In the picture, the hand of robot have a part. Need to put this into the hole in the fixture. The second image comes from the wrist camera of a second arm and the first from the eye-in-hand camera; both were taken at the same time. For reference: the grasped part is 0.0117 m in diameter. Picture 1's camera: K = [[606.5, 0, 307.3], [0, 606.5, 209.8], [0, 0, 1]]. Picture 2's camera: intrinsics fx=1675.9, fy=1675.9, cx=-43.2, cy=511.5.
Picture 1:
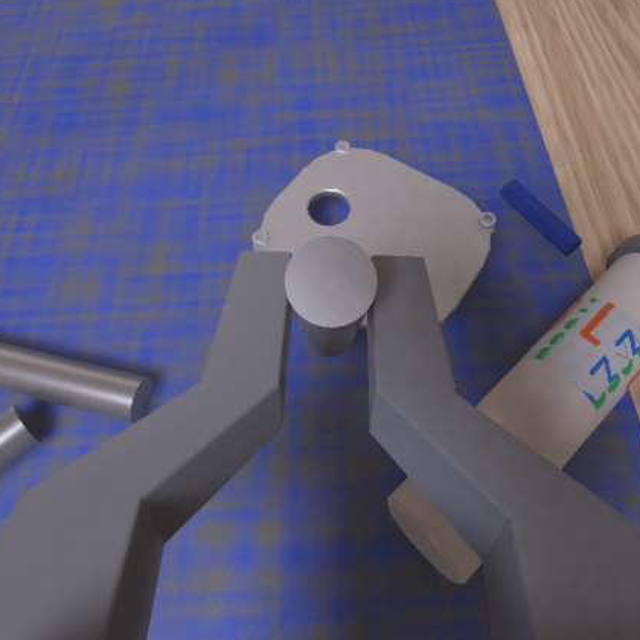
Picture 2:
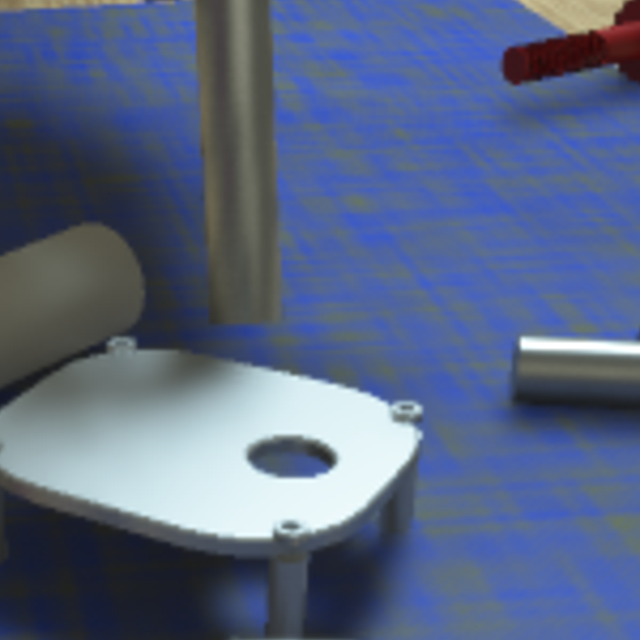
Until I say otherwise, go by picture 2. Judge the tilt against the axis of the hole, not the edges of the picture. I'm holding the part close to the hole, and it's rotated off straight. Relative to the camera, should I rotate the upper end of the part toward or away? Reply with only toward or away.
toward

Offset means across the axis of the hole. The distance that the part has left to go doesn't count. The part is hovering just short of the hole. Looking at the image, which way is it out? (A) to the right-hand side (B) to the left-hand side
B

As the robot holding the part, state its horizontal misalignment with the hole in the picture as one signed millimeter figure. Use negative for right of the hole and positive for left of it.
+8 mm

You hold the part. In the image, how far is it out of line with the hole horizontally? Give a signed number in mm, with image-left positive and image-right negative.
+8 mm

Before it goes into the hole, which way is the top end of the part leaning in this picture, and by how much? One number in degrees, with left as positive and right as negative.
5°

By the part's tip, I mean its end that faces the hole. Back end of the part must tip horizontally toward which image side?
Right

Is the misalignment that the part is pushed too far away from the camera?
Yes
